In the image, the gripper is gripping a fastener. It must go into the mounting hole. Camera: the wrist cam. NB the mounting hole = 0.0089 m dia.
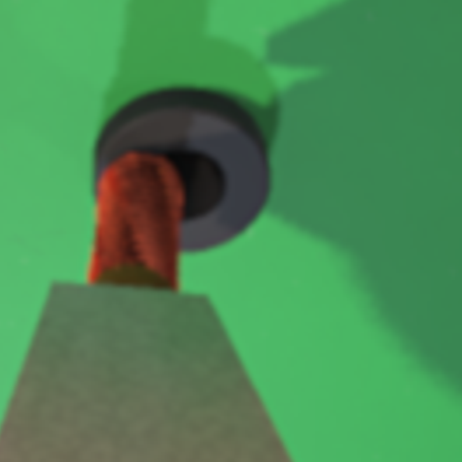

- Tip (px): x=140, y=188
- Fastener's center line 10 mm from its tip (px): x=136, y=250
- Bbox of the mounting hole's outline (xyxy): [136, 148, 227, 221]
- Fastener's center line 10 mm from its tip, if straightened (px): x=143, y=260
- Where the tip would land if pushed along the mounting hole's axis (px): x=140, y=179
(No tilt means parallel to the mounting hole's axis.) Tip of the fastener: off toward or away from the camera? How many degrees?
Away, 7°
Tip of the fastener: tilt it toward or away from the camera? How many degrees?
Toward, 7°
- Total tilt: 8°
